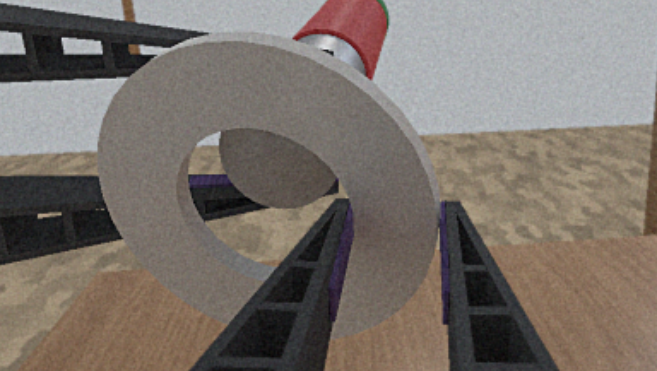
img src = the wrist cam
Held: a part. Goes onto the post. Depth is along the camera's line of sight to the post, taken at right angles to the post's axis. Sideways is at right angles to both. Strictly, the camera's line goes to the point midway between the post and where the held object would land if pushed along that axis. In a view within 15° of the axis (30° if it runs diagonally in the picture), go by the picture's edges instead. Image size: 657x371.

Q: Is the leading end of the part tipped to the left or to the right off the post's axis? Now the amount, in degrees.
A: right, 3°
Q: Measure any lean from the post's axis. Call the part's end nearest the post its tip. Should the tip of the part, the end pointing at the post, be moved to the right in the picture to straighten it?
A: No
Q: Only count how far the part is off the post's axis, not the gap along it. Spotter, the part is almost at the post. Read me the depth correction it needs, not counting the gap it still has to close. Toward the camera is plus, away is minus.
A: +5.0 mm
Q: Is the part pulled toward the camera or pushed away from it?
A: pushed
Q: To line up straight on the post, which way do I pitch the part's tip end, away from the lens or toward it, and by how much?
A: Away from the lens, 12°
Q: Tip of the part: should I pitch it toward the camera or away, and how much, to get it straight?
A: Away, 12°
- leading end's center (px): [273, 197]
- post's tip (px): [280, 153]
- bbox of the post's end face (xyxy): [218, 93, 340, 208]
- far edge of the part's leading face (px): [218, 301]
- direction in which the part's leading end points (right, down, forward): [0.17, -0.55, 0.82]
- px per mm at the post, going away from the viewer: 5.3
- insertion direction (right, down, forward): [0.01, -0.43, 0.90]
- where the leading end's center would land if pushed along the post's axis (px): [280, 183]
